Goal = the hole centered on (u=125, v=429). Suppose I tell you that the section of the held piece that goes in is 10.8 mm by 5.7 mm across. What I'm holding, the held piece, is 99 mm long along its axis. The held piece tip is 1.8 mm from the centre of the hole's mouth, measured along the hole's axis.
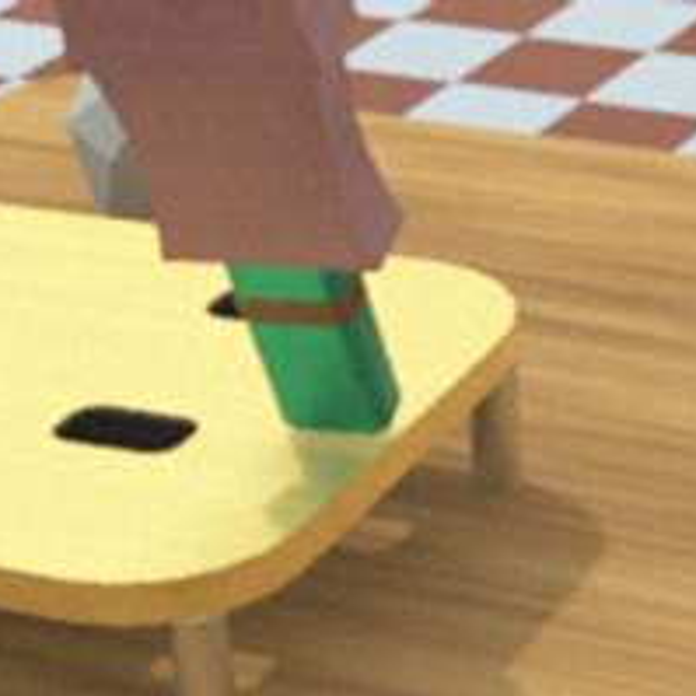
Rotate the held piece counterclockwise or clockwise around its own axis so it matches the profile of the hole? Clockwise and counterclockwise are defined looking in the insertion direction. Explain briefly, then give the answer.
Across its tip, its midline runs from (289, 406) to (396, 413)
Matched to the hole, that would run from (291, 402) to (394, 417)
So it's rolled about 5° counterclockwise
So: Clockwise

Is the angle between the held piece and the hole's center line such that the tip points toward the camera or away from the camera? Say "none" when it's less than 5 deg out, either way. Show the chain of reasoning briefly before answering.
If it were straight, the held piece would be seen about 65° from end-on
It's seen about 48° from end-on
Its tail end leans 65 - 48 = 17° toward the camera, so its tip points away from the camera
So: Away

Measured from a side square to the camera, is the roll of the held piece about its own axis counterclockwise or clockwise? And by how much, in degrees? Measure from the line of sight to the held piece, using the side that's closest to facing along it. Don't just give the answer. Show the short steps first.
Across its tip, its midline runs from (289, 406) to (396, 413)
Square to the camera, that would run from (288, 429) to (397, 390)
So it's rolled about 33° clockwise
So: 33 deg clockwise

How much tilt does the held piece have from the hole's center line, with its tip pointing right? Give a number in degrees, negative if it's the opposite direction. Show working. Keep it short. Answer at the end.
Tip at (342, 410)
30 mm back along its center line: (248, 145)
If it were straight, that would be at (313, 75)
The difference has a component of 73.9 px left
At about 12.32 px/mm, that's 73.9 / 12.32 = 6.0 mm
Its tail end leans asin(6.0 / 30) = 12° that way, so its tip points right
So: 12

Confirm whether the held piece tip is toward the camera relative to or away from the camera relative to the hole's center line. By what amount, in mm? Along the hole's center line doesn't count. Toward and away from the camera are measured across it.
4.6 mm toward

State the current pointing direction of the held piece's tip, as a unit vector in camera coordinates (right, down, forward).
[0.23, 0.57, 0.79]

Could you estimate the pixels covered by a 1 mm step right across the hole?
11.3

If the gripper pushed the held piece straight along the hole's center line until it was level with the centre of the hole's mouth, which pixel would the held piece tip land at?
(344, 429)
